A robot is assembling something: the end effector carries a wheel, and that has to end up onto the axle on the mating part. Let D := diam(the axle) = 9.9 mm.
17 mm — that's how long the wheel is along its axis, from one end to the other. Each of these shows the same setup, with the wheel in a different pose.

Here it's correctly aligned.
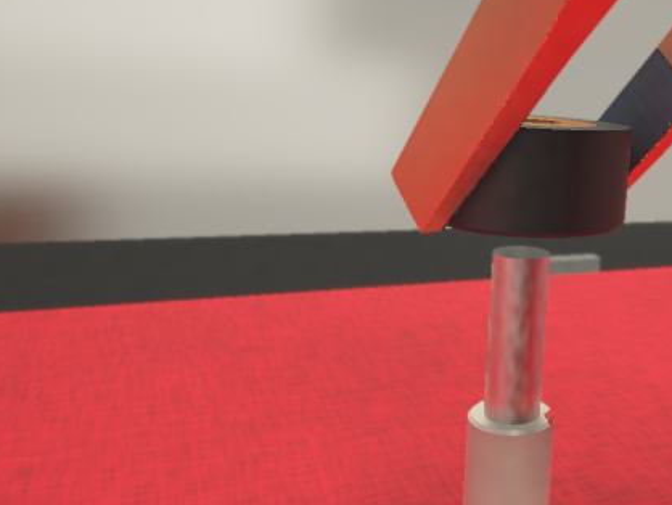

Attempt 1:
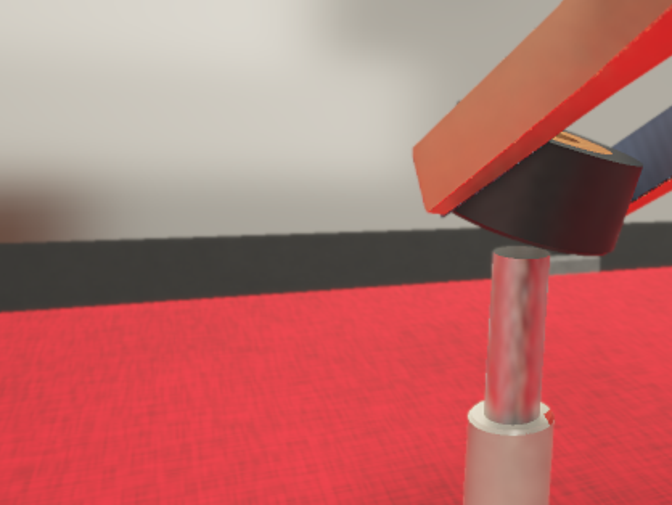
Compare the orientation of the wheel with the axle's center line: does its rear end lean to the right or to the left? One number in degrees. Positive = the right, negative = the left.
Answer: 15

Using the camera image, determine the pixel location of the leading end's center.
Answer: x=521, y=220

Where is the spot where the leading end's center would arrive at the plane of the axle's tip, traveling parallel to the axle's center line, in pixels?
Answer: x=520, y=244

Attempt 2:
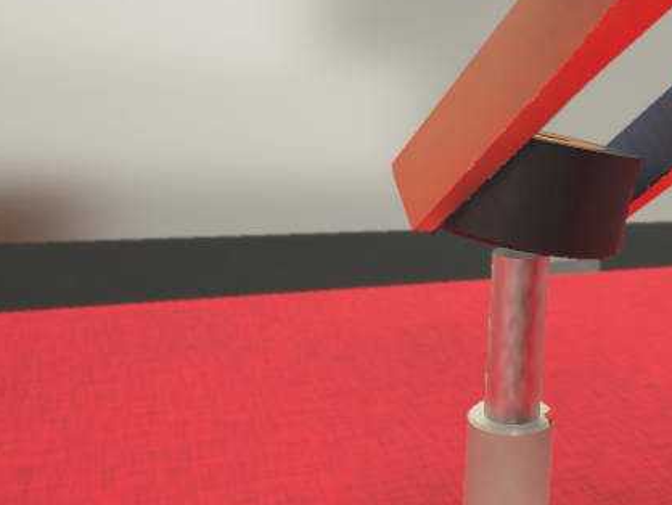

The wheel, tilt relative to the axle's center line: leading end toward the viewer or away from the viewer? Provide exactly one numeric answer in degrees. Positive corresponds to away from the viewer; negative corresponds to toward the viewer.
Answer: -2

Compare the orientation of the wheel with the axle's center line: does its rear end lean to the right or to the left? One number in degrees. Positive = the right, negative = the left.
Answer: 9

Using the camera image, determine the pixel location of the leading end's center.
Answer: x=517, y=231

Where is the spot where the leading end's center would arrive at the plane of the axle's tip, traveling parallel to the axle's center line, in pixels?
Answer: x=516, y=256

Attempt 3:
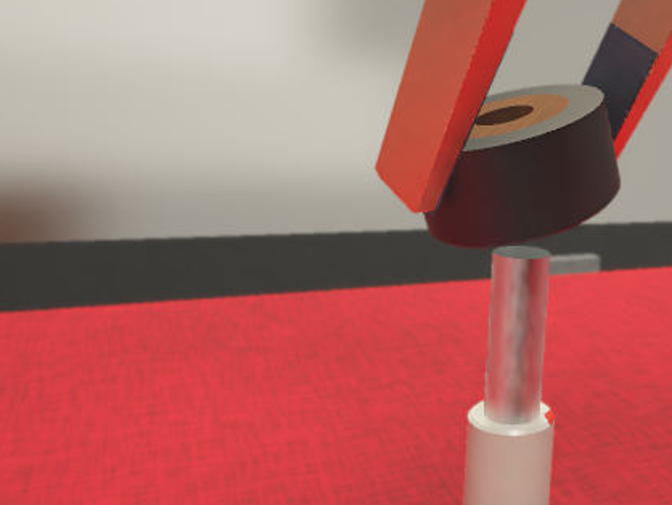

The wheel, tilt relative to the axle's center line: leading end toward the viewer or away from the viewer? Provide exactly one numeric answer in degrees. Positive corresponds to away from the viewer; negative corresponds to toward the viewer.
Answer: 12

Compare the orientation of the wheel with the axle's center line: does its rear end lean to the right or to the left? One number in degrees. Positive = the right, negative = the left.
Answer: -16

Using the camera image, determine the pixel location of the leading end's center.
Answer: x=525, y=204

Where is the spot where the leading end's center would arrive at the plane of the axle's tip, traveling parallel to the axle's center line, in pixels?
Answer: x=522, y=247

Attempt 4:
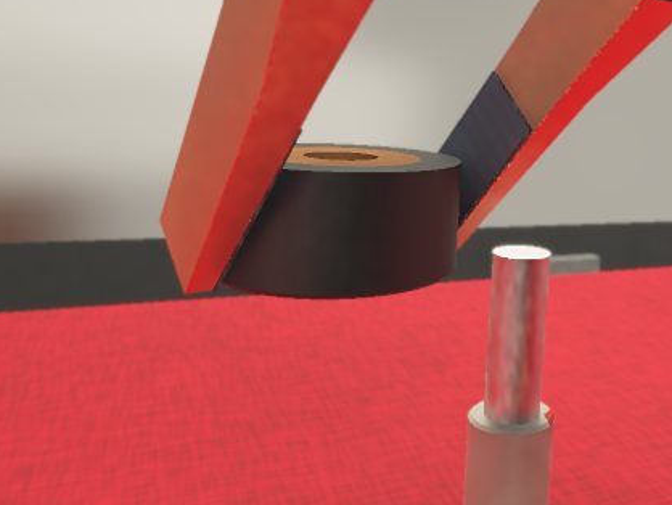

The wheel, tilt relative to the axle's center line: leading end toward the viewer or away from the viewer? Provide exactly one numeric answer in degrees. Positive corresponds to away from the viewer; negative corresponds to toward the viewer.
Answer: 0

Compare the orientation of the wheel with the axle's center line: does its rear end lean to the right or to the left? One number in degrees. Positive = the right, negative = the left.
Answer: 0

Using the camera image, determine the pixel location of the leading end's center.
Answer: x=336, y=267

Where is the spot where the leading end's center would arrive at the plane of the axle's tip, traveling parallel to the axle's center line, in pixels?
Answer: x=336, y=268

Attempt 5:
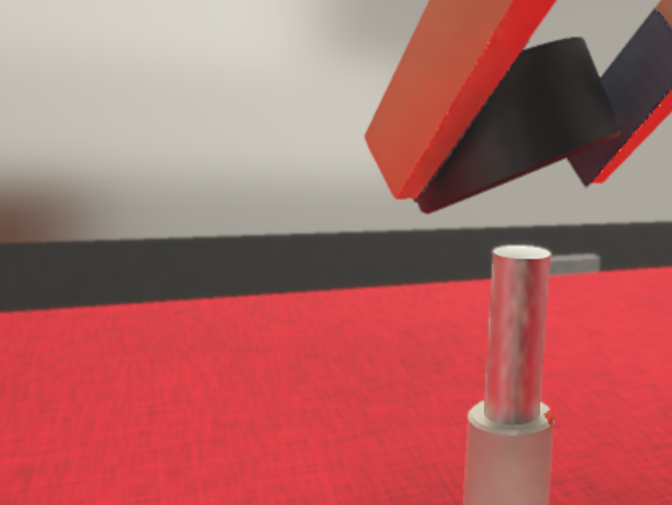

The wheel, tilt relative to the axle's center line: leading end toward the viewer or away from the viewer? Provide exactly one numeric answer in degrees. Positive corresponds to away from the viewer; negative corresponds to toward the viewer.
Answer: -7

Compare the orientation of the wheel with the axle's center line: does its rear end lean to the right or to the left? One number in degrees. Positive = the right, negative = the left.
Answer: -26

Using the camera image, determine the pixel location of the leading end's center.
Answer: x=524, y=174

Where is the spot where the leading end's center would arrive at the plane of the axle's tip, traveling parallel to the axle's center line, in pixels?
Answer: x=518, y=261

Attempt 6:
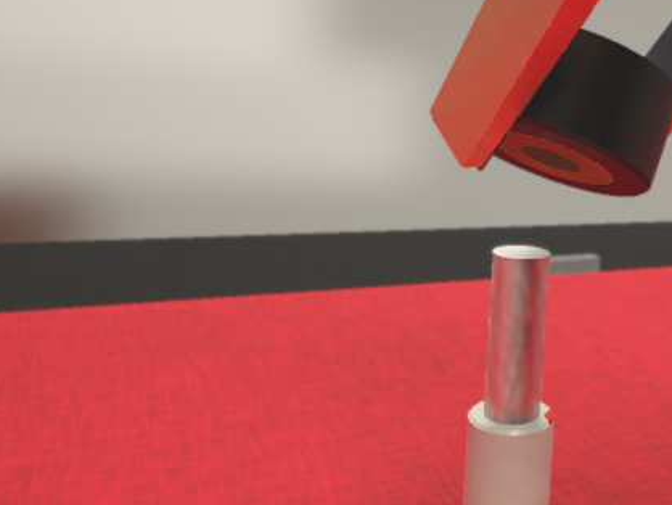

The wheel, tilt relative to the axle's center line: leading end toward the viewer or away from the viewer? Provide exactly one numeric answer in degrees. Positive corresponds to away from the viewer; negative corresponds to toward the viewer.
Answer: -20

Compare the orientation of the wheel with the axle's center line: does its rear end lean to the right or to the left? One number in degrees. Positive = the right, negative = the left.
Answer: 17

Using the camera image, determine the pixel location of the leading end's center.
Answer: x=550, y=159

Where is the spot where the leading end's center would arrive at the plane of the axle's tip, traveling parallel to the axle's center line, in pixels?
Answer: x=544, y=258

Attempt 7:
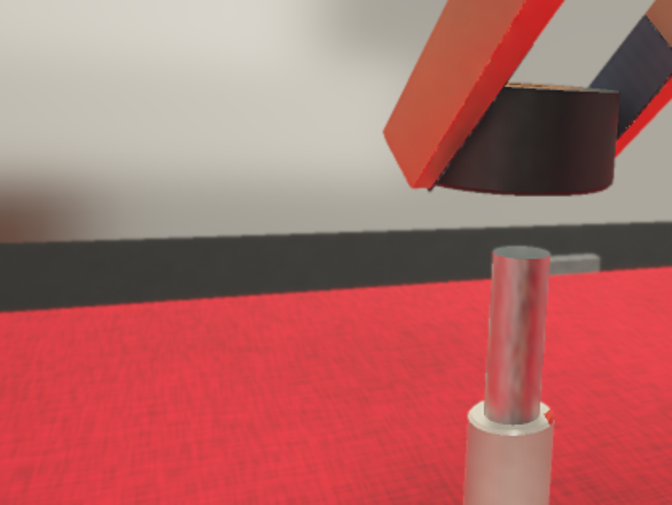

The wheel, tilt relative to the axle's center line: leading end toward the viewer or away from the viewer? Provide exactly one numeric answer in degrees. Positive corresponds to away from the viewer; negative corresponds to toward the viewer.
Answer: 1

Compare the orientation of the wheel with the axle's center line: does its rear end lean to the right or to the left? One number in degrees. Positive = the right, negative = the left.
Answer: 0

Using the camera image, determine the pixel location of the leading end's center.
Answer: x=514, y=180

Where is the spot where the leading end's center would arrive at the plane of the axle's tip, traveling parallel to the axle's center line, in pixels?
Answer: x=510, y=247
